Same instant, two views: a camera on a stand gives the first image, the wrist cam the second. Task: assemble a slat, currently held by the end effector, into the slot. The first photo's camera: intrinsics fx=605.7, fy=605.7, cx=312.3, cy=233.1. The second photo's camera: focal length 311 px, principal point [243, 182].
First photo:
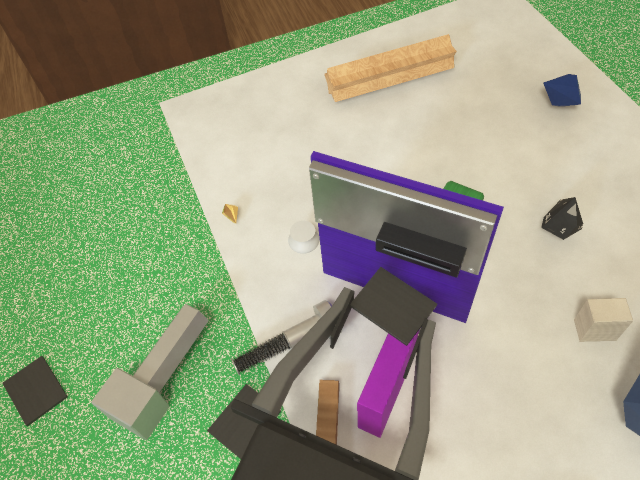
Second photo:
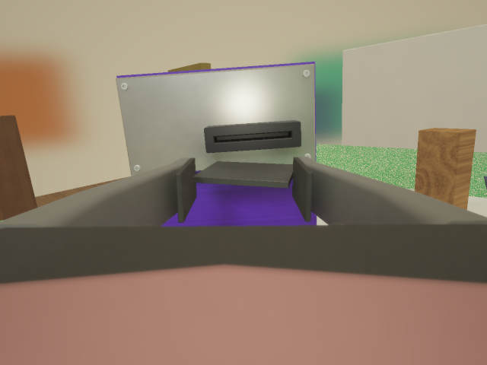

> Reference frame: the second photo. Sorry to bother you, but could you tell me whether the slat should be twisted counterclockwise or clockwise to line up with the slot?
Counterclockwise
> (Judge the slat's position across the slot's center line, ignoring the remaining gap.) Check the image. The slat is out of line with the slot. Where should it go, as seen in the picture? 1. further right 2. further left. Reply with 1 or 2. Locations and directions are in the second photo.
2
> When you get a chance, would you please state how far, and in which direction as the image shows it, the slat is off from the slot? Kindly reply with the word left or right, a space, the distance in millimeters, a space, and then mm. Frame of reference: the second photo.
right 1.2 mm
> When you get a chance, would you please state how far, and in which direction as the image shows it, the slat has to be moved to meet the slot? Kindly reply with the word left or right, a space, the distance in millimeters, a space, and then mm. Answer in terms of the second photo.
left 1.2 mm
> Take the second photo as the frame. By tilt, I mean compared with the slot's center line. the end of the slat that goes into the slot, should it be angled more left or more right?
left
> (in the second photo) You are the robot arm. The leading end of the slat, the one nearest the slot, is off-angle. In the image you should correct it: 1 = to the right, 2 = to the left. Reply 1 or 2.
2
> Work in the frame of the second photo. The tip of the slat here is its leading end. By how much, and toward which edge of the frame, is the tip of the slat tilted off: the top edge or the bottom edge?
2° toward the top edge
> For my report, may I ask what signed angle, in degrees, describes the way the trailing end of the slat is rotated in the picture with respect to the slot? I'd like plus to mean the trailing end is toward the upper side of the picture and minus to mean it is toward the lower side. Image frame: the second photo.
-2°
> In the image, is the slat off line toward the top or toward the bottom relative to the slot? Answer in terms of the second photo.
Toward the bottom
